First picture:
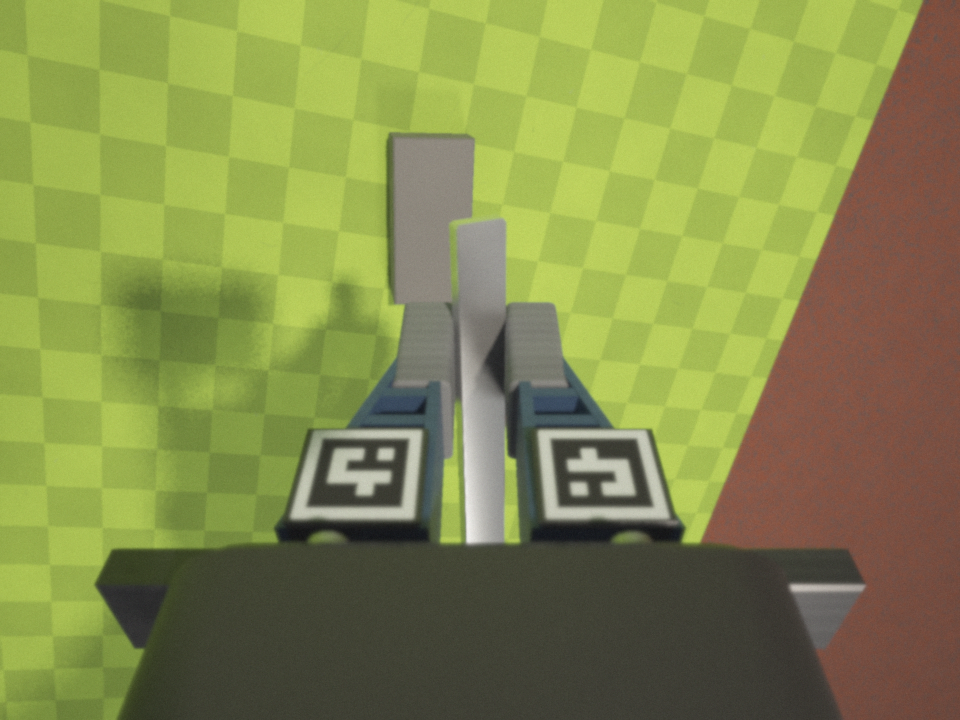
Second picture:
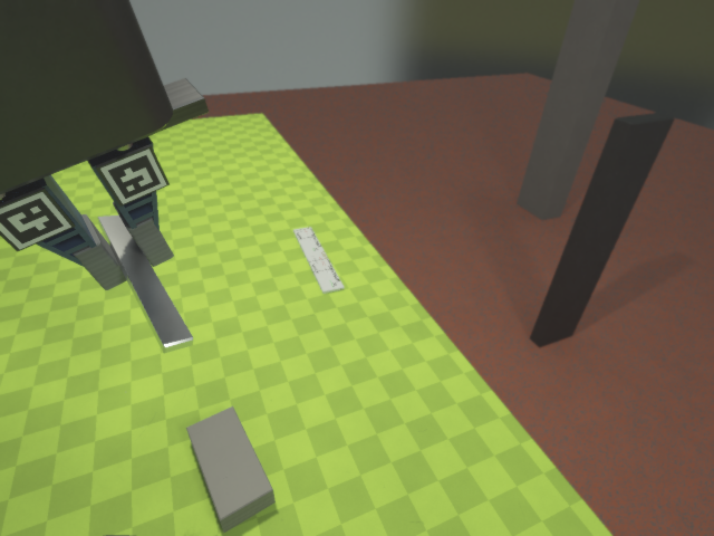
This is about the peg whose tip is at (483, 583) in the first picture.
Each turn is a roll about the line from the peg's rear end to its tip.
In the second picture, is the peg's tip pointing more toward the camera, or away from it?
Toward

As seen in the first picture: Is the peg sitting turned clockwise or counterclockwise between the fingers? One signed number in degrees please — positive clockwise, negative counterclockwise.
-24.7
